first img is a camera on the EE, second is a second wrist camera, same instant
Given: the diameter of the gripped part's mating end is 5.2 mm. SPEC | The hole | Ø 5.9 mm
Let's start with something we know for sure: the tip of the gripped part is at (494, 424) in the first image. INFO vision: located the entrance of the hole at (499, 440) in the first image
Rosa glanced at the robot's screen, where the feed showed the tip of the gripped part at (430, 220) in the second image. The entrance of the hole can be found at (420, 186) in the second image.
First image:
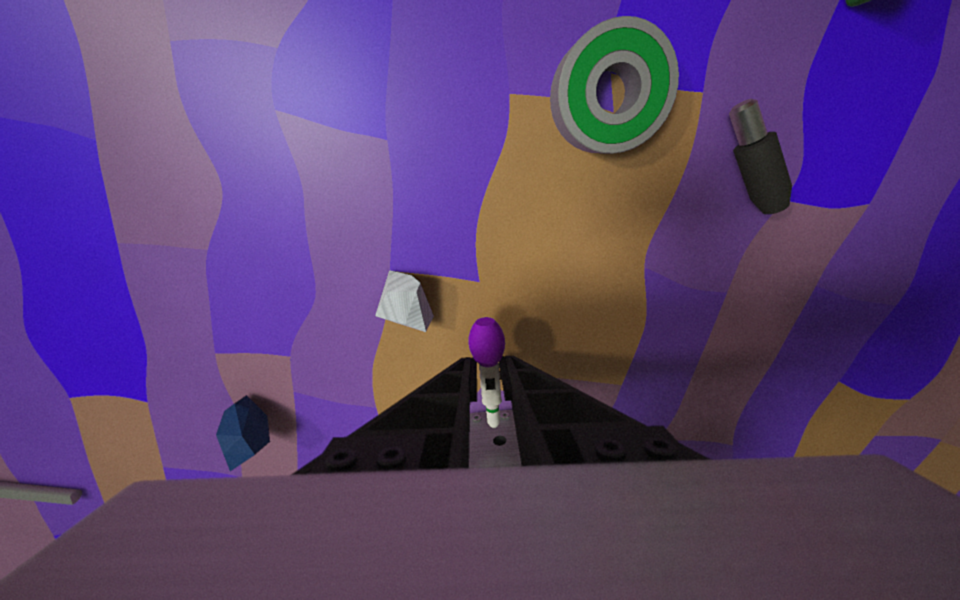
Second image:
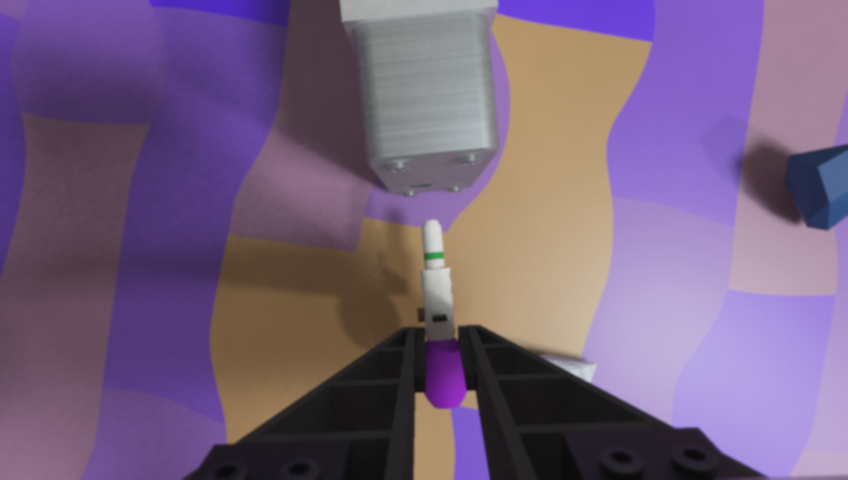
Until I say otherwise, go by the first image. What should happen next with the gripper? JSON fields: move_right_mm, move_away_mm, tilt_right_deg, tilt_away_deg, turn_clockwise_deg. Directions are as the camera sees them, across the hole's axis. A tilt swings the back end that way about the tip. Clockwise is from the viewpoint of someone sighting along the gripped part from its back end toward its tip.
{"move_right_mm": 1.7, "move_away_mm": 0.8, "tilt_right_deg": 0, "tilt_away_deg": 2, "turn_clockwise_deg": 0}
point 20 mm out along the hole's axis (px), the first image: (496, 402)
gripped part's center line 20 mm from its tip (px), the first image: (490, 385)
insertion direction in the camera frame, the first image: [0.09, 0.92, 0.37]
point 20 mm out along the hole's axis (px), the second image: (428, 261)
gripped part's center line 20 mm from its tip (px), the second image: (437, 297)
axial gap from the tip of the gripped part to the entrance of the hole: 0.9 cm
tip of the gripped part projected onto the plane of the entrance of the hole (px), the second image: (427, 185)
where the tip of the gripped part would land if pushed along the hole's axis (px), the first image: (495, 442)
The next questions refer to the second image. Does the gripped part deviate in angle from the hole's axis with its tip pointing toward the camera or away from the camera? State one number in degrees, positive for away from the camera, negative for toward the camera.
2
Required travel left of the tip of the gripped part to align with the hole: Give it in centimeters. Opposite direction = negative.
0.2
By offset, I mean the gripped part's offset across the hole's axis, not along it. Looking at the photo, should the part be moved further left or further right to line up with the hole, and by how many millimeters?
Further left, 2 mm
